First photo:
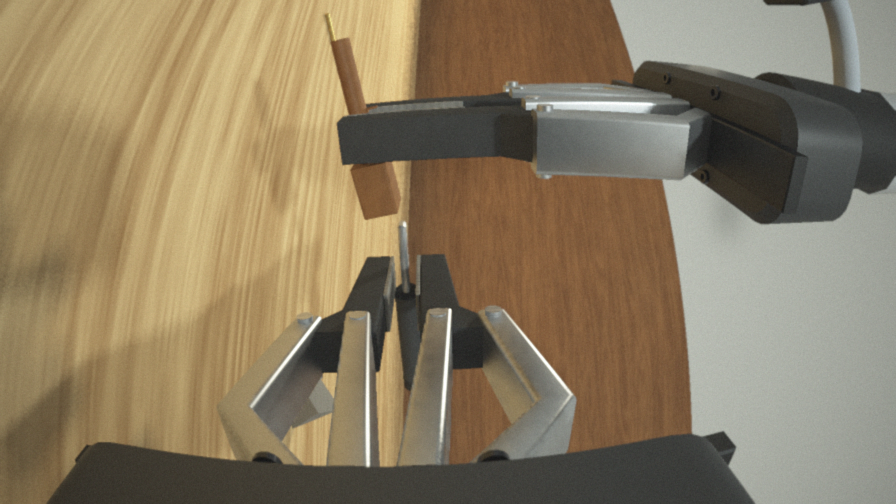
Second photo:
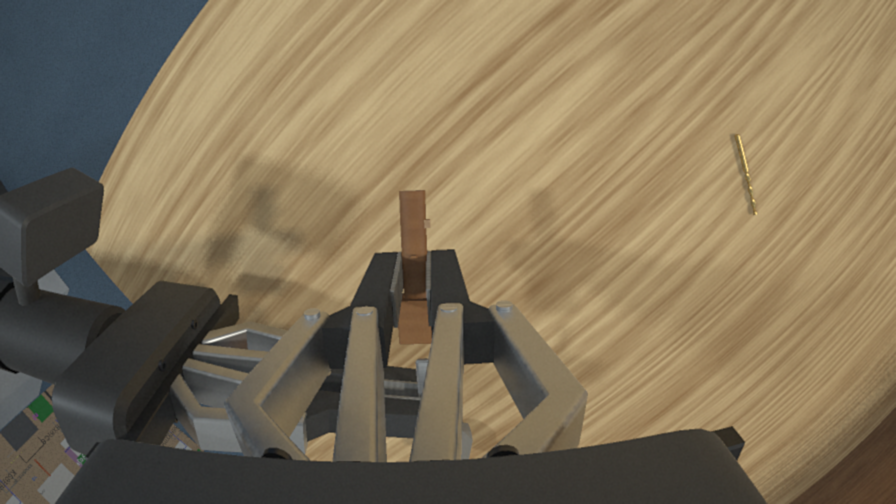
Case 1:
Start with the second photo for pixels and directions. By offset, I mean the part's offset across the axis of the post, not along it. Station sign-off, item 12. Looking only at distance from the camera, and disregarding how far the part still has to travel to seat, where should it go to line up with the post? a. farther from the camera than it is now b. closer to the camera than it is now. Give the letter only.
b
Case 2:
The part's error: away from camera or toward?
Away from the camera.
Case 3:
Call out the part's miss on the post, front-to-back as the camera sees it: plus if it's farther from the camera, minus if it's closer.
+6 mm
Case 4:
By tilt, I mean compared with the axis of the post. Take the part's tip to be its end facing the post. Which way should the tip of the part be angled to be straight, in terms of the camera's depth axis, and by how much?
Away from the camera, 10°
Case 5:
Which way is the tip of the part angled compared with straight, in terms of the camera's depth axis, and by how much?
Toward the camera, 10°
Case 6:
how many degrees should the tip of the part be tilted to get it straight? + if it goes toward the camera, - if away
-10°
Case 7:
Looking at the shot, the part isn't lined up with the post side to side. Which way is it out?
Left
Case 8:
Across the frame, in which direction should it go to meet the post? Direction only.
right
